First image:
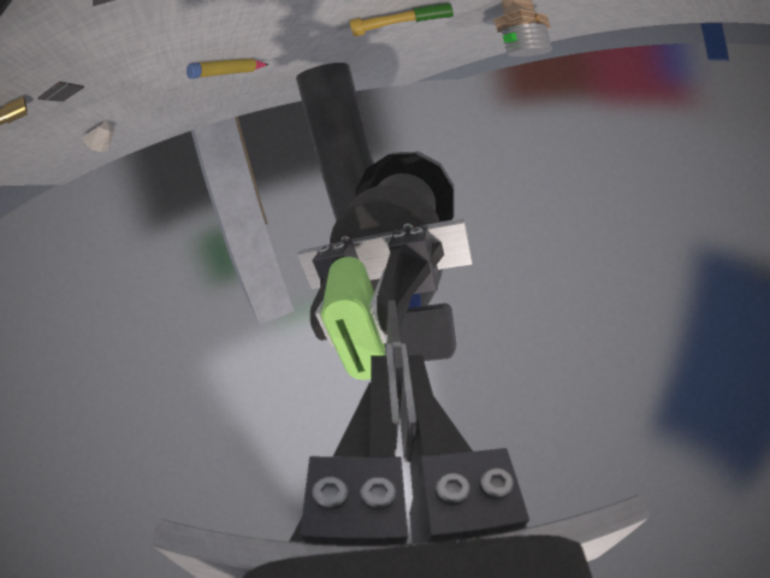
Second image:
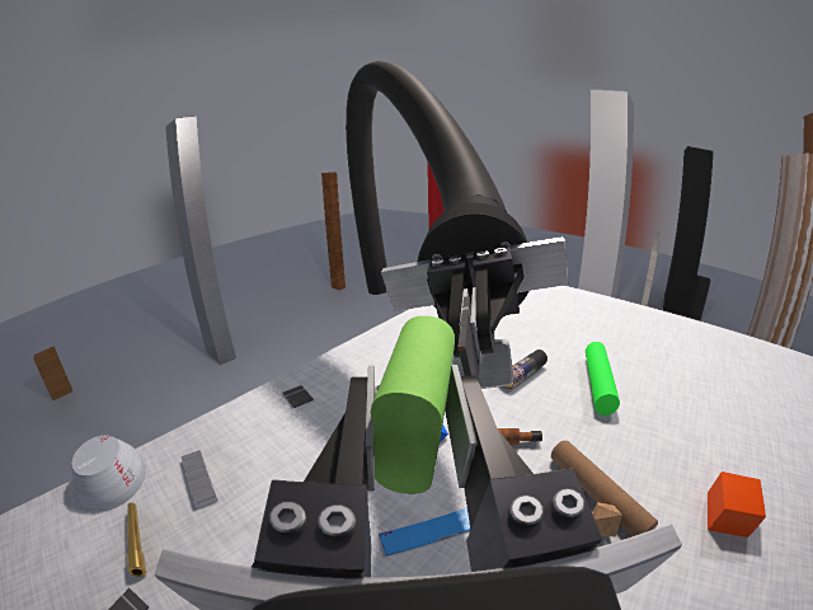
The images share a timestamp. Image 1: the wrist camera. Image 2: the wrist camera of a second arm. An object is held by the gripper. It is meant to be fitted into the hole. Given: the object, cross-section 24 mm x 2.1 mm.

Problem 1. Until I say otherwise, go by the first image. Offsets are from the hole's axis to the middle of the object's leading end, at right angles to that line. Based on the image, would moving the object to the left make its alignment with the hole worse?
No
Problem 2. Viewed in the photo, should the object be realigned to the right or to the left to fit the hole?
Left
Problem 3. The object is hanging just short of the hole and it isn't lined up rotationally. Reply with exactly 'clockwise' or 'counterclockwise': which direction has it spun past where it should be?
clockwise
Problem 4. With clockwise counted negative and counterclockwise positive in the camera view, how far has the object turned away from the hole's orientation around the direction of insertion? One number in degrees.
-17°
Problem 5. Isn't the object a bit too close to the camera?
Yes
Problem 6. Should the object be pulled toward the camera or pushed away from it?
pushed
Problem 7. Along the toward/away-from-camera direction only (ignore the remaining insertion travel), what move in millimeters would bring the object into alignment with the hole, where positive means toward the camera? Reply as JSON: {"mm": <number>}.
{"mm": -7.4}
